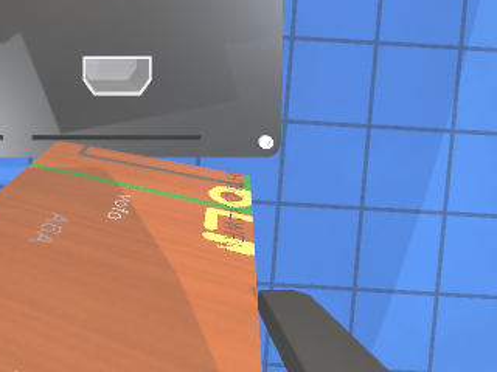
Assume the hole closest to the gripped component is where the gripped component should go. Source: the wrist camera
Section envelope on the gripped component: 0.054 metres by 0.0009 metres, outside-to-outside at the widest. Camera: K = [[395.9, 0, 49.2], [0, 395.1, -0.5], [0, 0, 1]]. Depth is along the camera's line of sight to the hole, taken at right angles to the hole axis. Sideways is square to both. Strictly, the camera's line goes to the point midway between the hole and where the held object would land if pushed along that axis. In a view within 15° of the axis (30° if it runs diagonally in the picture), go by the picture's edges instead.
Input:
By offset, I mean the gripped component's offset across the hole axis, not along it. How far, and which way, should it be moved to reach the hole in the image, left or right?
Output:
5 mm left
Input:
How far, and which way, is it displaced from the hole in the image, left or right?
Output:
5 mm right
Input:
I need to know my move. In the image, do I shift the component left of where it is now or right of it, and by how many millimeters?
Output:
Left of it, 5 mm
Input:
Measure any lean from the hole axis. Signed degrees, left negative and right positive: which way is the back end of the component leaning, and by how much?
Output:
-23°
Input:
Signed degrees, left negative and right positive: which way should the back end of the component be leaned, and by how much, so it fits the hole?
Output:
+23°
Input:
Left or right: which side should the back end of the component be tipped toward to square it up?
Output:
Right
